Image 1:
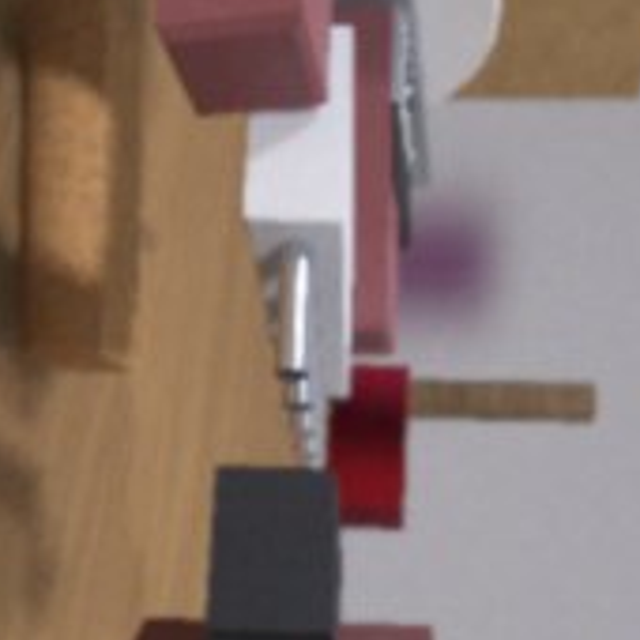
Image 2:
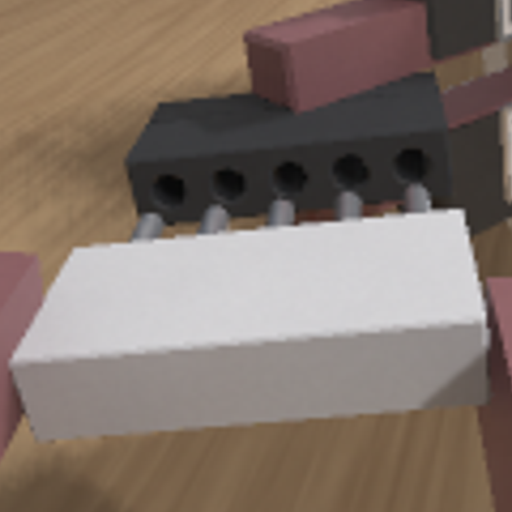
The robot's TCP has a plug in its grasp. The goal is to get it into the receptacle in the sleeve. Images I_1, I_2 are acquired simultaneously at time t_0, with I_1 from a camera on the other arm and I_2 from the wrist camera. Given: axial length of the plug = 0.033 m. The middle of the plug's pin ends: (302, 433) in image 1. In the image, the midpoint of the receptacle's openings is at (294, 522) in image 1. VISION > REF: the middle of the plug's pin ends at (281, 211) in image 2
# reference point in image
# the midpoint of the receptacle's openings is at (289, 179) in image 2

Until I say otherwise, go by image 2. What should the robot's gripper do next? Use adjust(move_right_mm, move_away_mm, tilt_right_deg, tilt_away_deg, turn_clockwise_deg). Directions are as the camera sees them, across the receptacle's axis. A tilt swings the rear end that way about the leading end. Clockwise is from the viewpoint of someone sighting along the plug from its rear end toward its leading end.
adjust(0.2, 0.5, 0, 0, 0)
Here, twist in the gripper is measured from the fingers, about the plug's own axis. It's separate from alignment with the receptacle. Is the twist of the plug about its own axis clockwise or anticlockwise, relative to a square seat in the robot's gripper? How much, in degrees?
Anticlockwise, 10°
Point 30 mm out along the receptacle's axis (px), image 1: (305, 270)
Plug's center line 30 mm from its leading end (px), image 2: (254, 361)
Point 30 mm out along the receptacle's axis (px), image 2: (266, 304)
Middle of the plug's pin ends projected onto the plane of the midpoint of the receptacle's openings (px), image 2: (288, 176)
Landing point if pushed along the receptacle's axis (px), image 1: (298, 522)
